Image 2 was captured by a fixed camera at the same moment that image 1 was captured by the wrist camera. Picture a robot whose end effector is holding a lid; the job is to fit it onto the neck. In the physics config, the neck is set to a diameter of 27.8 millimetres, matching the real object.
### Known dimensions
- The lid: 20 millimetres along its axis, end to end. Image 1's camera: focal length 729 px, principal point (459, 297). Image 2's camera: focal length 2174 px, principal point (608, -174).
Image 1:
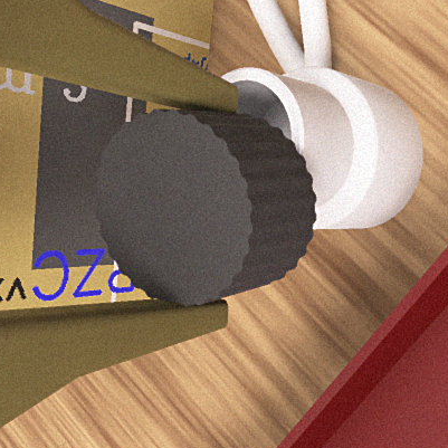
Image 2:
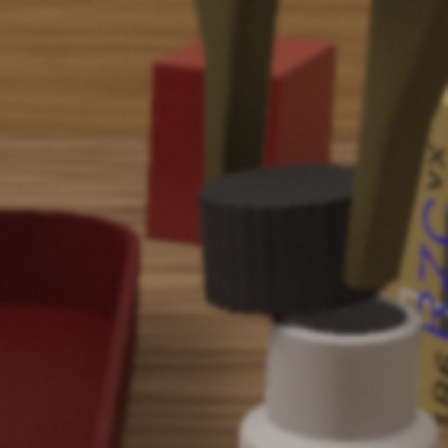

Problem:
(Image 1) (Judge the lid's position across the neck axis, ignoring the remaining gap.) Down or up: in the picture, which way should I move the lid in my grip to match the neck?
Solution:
up

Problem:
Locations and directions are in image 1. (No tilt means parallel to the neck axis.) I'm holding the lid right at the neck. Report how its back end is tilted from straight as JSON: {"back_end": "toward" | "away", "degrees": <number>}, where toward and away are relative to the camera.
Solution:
{"back_end": "toward", "degrees": 3}

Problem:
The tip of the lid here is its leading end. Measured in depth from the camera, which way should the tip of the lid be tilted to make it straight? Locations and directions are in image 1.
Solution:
Toward the camera

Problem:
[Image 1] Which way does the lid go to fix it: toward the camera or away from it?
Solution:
Away from the camera, 2 mm.

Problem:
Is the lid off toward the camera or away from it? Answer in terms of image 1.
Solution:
toward

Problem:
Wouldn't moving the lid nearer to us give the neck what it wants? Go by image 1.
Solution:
No

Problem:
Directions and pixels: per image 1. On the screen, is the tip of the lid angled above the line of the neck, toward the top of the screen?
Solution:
Yes

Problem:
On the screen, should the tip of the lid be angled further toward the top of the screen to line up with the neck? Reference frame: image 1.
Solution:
No

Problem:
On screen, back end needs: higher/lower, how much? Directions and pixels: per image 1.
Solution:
Higher, 5°
